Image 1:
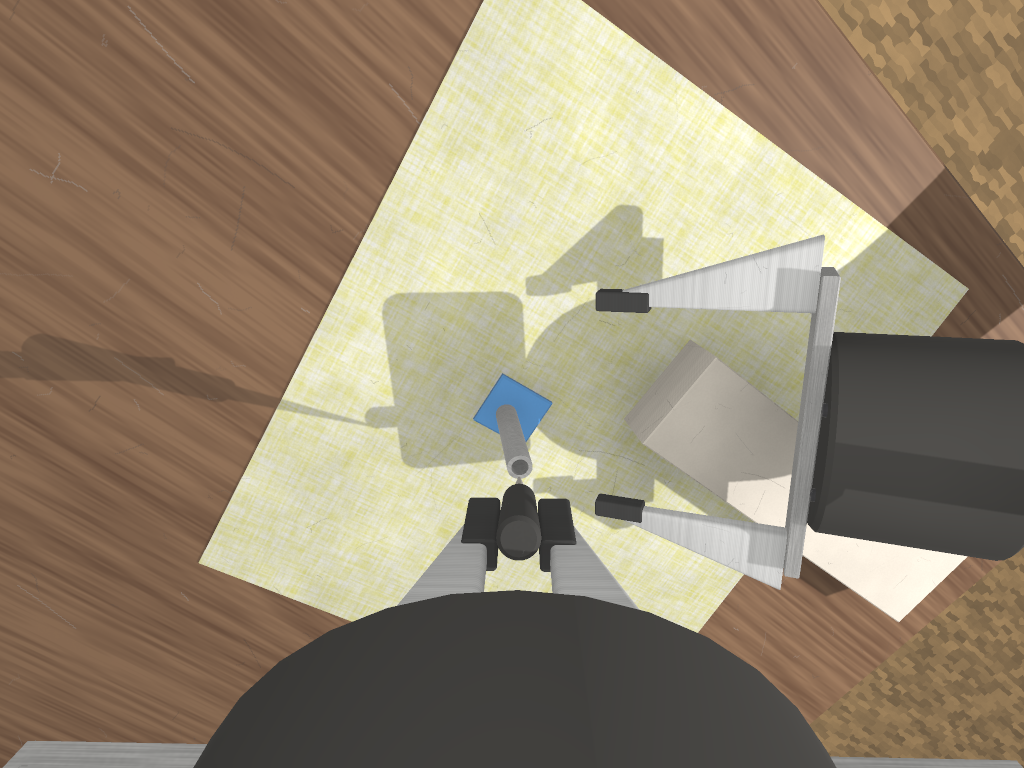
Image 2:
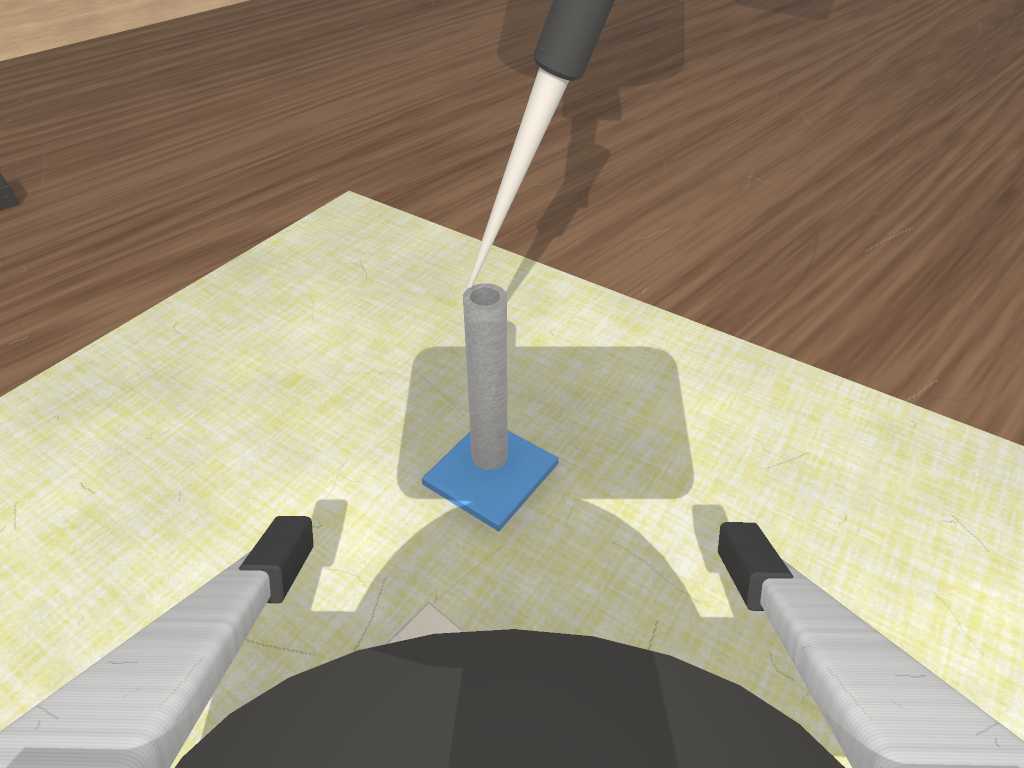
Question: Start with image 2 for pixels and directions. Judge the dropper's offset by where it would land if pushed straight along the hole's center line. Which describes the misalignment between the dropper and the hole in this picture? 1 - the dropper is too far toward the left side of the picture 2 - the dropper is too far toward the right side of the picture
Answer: 1
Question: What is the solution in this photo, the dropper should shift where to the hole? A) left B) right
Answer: B
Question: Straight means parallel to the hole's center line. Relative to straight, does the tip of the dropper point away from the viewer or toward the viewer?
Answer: toward
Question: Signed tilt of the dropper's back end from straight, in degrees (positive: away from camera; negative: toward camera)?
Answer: +4.4°
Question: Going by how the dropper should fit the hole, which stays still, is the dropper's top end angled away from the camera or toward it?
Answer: The top end is angled 4.4 degrees away from the camera.
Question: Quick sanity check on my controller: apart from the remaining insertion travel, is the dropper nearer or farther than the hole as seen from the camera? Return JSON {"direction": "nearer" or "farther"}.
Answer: {"direction": "farther"}
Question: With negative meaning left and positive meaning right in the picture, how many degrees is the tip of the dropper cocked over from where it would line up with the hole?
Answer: -21.1°
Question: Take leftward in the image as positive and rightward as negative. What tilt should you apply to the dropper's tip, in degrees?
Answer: -21.1°
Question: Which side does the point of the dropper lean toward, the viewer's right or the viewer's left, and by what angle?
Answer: The viewer's left, 21.1°
